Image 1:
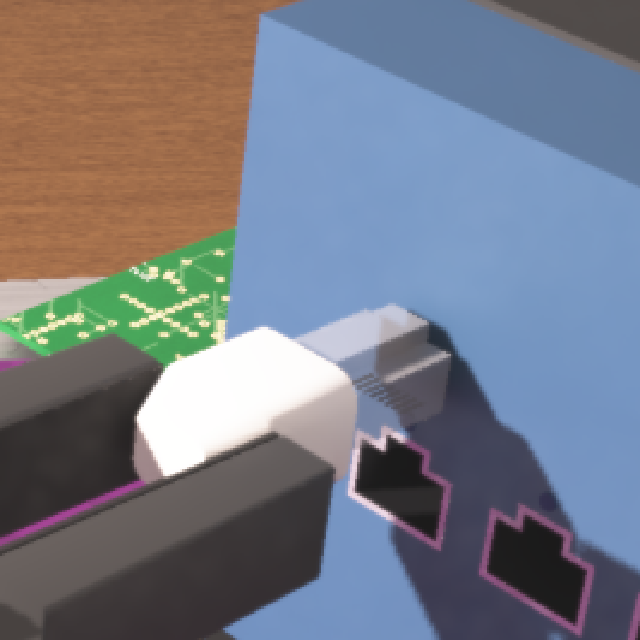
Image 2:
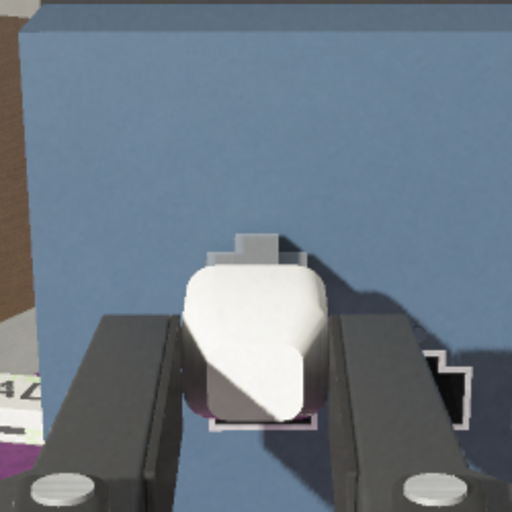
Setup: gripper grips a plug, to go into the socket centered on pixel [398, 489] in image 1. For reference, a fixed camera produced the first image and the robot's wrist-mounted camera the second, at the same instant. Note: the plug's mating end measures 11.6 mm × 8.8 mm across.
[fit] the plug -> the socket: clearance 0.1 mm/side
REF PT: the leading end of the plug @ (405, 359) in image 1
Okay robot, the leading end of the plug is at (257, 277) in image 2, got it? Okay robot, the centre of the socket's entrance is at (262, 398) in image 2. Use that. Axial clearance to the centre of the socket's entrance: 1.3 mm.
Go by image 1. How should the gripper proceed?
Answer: Shift the plug 12.1 mm toward the bottom of the picture and 10.5 mm away from the viewer. Then slide it straight in.
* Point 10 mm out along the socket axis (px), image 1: (332, 519)
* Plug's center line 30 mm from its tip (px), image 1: (192, 449)
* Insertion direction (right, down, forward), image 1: [0.81, -0.31, 0.50]
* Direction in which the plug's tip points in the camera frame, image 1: [0.81, -0.32, 0.50]
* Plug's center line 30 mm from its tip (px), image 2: (255, 370)
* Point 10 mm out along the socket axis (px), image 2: (262, 431)
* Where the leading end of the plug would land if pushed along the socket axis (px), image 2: (257, 274)
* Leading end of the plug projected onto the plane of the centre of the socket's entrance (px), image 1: (414, 355)
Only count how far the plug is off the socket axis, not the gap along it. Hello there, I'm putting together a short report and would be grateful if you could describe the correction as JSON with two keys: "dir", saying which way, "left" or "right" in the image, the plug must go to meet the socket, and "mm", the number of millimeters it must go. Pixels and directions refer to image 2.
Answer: {"dir": "right", "mm": 1.0}
